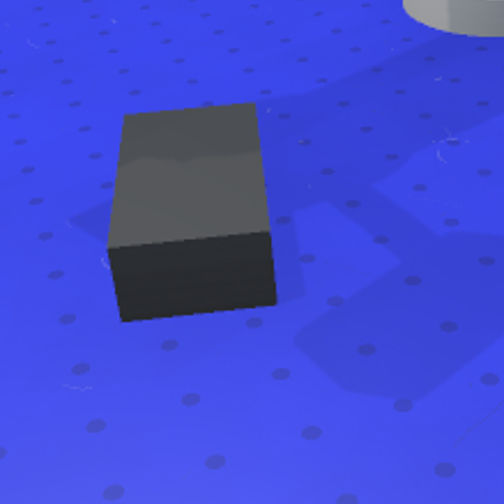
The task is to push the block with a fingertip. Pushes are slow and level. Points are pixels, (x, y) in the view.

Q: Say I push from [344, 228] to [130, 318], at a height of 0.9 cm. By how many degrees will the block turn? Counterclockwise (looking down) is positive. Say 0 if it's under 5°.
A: -34
